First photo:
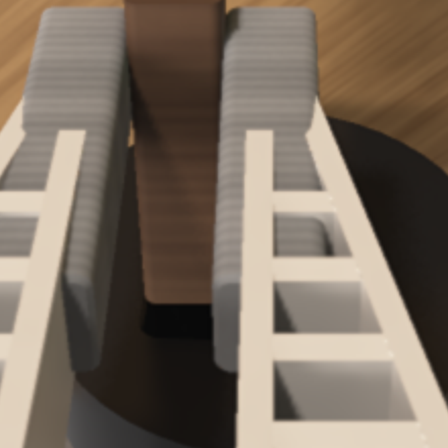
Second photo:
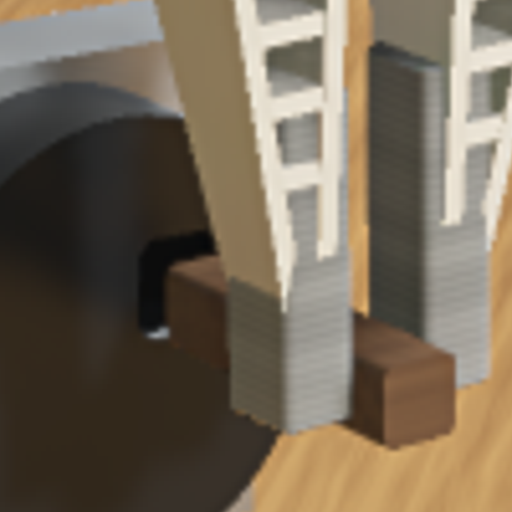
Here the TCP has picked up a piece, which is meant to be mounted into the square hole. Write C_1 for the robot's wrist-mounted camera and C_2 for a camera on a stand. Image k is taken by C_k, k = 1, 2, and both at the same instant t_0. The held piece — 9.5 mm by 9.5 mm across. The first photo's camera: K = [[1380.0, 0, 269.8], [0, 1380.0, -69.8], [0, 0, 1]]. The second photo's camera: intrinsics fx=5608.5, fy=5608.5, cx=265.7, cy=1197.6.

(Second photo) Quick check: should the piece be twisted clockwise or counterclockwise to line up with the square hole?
clockwise
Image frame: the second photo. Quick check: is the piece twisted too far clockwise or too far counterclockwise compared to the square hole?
counterclockwise
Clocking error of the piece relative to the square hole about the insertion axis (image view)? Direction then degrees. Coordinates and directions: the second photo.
CCW 3 deg
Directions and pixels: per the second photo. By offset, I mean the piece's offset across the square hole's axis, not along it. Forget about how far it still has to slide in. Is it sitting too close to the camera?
No
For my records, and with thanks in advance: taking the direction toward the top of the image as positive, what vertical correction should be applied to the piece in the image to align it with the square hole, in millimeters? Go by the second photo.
+0.6 mm
